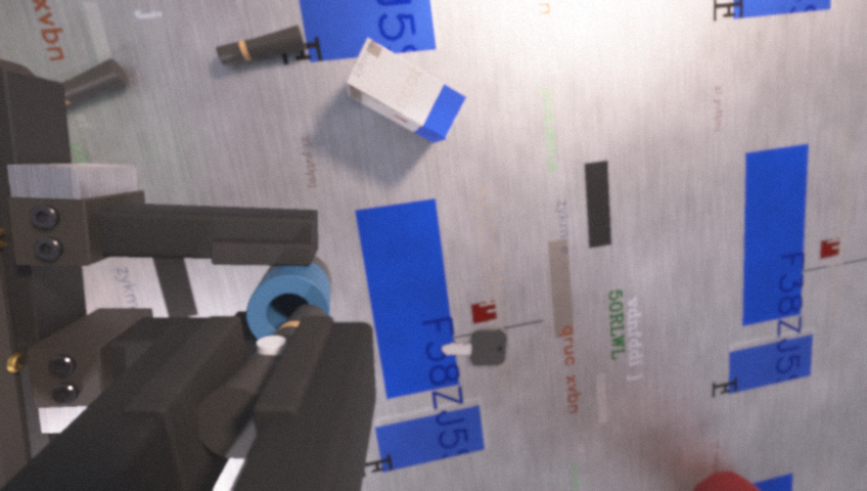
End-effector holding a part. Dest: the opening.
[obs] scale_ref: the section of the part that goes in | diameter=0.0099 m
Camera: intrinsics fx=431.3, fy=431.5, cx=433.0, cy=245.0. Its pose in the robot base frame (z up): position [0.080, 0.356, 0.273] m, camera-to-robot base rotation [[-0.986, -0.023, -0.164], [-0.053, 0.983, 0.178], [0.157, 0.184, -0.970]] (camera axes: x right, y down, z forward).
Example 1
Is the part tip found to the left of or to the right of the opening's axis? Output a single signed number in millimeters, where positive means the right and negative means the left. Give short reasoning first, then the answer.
Tip at (310, 321), opening at (288, 314)
Gap along the axis ≈ 2.7 mm
Pushed straight in, it lands at (310, 317)
Its miss has a component of 22.5 px to the right
Scale that way ≈ 3.83 px/mm
Offset = 22.5 / 3.83 = 5.9 mm
=> 5.9

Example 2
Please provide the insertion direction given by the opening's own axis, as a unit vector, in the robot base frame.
[0.06, -0.01, -1.00]

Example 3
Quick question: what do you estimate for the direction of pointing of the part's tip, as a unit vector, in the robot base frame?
[-0.15, -0.02, -0.99]

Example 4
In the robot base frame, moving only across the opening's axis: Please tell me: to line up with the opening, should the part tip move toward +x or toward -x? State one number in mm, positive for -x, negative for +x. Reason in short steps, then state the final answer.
Move to the right ≈ -5.9 mm, along [-0.97, 0.22, -0.06]
Move further from the camera ≈ 0.1 mm, along [0.22, 0.98, 0.00]
x: -5.9 × -0.97 + 0.1 × 0.22 = 5.7 mm
=> -5.7

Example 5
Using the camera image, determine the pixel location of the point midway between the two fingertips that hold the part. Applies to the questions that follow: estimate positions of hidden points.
(278, 364)

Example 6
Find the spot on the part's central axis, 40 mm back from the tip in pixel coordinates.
(248, 405)

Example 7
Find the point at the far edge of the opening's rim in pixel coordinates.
(284, 333)

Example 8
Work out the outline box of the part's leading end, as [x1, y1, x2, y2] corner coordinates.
[292, 304, 327, 337]

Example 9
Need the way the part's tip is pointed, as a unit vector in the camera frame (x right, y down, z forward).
[-0.01, -0.20, 0.98]

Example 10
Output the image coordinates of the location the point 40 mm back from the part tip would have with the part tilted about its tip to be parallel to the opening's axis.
(296, 403)
